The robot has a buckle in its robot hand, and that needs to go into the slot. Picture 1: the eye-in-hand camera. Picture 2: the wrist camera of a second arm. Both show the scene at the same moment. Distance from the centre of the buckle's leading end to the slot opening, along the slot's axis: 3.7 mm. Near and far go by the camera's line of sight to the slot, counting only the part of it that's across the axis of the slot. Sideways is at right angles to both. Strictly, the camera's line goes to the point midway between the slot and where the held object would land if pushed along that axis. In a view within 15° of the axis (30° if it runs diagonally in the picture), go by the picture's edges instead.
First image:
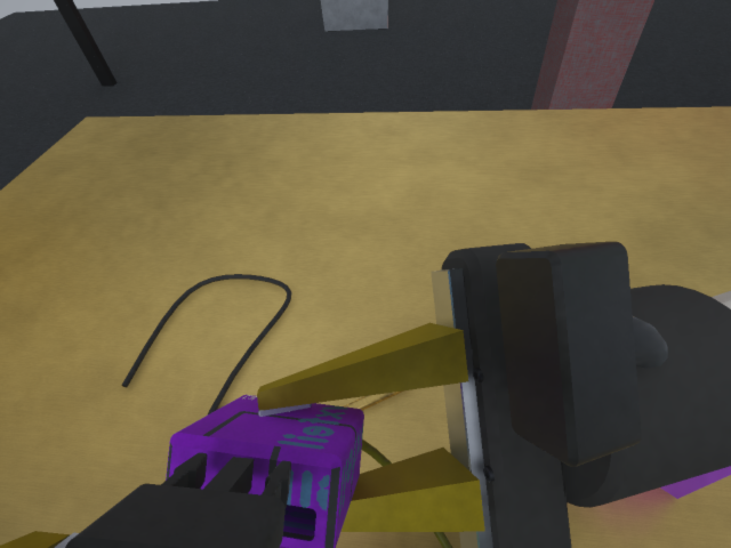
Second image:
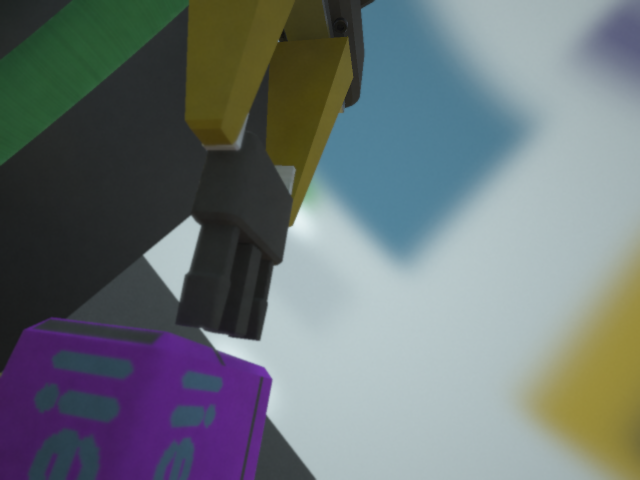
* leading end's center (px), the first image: (242, 471)
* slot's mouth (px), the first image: (263, 517)
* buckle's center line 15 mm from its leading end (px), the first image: (217, 503)
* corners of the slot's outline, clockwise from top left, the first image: (214, 492), (316, 509), (313, 542), (211, 524)
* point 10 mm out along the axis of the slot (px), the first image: (246, 541)
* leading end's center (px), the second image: (223, 333)
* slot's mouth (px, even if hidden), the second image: (150, 341)
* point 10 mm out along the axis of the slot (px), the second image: (167, 290)
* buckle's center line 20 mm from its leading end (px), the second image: (243, 240)
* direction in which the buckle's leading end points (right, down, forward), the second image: [-0.13, 0.93, -0.34]
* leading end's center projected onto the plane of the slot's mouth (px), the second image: (218, 352)
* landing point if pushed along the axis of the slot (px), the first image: (249, 465)
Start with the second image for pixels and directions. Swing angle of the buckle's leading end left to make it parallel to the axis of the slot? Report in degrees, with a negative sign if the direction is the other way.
2.7
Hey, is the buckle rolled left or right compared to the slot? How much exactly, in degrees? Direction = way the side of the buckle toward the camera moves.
0.5° right
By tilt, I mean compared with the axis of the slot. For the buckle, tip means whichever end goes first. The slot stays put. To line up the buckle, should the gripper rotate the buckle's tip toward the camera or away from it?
Rotate the tip 4.3° toward the camera.
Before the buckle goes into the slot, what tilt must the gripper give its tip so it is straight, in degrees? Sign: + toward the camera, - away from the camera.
+4.3°
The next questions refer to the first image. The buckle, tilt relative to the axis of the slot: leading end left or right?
left
